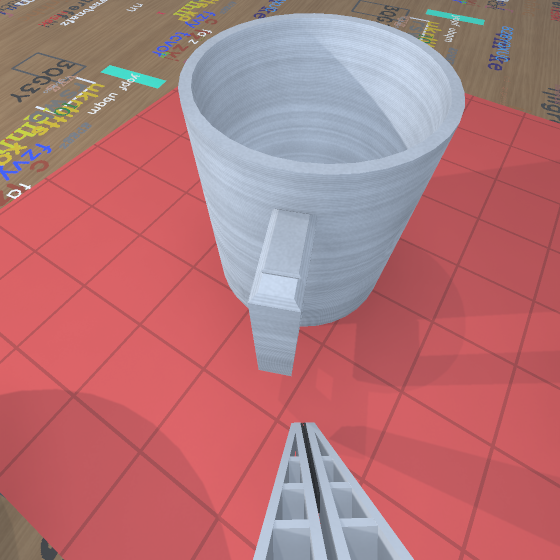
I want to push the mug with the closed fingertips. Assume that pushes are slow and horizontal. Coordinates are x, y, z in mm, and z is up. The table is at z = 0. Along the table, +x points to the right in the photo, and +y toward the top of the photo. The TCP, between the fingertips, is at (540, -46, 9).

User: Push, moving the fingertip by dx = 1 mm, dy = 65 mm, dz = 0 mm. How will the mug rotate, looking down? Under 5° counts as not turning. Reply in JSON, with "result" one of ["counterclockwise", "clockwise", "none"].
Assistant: {"result": "none"}

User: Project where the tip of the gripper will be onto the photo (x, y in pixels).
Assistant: (299, 275)

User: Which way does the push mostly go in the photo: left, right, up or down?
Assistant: up

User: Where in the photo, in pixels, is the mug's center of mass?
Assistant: (304, 213)
